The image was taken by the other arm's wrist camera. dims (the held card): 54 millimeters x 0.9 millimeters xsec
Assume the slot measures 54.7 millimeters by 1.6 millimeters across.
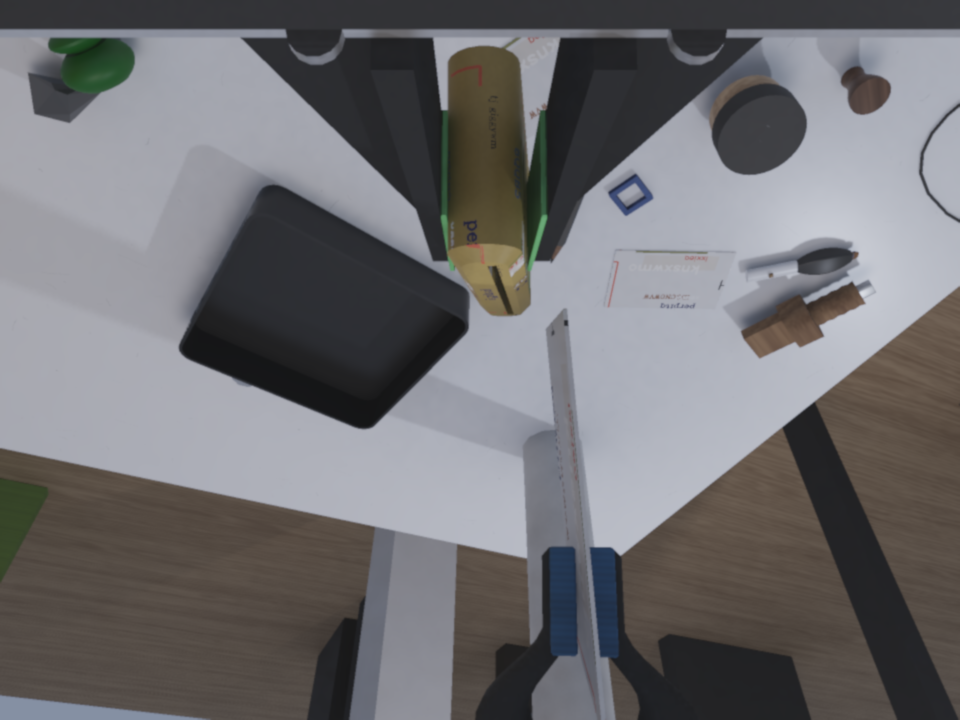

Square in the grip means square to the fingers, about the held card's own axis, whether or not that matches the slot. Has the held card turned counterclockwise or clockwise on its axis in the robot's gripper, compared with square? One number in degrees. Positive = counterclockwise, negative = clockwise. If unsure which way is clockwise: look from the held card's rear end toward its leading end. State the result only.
-4
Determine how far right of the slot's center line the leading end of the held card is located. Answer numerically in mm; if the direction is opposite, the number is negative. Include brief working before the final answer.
Leading end at (554, 319), slot at (503, 294)
Gap along the axis ≈ 2.4 mm
Pushed straight in, it lands at (554, 310)
Its miss has a component of 50.6 px right
Scale that way ≈ 4.42 px/mm
Offset = 50.6 / 4.42 = 11.4 mm
Answer: 11.4
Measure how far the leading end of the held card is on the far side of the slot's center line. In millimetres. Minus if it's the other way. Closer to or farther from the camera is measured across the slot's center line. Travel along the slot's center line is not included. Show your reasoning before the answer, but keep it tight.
Leading end at (554, 319), slot at (503, 294)
Gap along the axis ≈ 2.4 mm
Pushed straight in, it lands at (554, 310)
Its miss has a component of 16.2 px away from the camera
Scale that way ≈ 0.74 px/mm
Offset = 16.2 / 0.74 = 21.9 mm
Answer: 21.9
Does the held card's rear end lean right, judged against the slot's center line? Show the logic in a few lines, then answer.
Leading end at (554, 319)
50 mm back along its center line: (573, 526)
If it were straight, that would be at (557, 529)
The difference has a component of 16.9 px right
At about 4.21 px/mm, that's 16.9 / 4.21 = 4.0 mm
Its rear end leans asin(4.0 / 50) = 5° that way, so its leading end points left
Answer: Yes
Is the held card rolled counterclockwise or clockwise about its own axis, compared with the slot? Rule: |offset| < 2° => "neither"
Clockwise
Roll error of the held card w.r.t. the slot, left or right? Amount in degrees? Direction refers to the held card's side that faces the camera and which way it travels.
Right, 4°
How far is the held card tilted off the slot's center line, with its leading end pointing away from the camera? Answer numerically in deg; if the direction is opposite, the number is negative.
-3
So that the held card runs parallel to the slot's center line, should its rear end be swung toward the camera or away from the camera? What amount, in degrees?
Toward, 3°
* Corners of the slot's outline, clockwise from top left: (487, 266), (496, 266), (513, 313), (507, 313)
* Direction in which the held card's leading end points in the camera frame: [-0.09, -1.00, 0.03]
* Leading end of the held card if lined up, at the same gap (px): (503, 305)
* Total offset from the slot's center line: 24.8 mm
